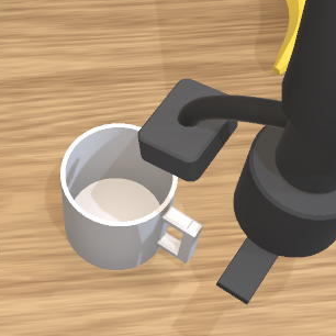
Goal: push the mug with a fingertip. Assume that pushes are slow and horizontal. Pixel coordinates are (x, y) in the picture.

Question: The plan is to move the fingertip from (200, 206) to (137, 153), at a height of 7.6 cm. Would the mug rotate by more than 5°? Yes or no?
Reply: Yes
